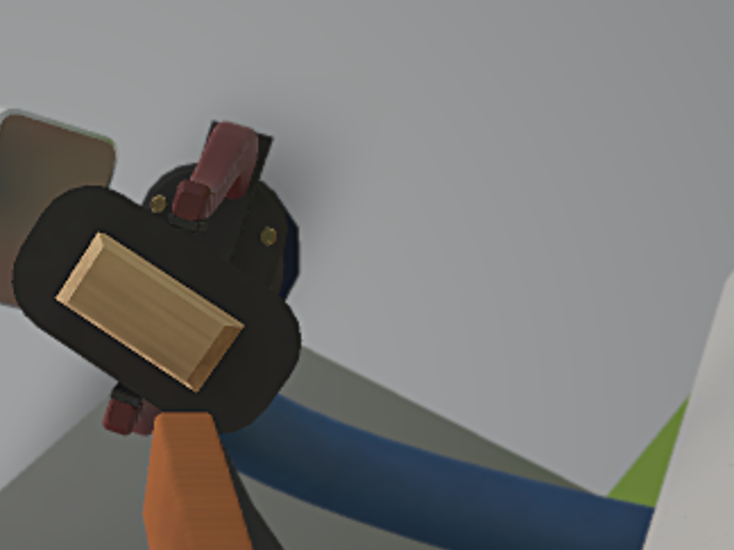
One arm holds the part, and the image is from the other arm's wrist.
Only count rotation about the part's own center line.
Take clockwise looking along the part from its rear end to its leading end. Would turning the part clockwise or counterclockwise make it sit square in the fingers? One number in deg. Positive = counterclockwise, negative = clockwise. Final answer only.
-16
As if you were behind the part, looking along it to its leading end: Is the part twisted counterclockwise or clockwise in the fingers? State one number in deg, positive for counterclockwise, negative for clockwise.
+16
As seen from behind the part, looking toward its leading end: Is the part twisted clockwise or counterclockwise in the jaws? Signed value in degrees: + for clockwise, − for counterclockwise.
-16
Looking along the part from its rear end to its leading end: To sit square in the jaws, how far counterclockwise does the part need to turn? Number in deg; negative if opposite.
-16
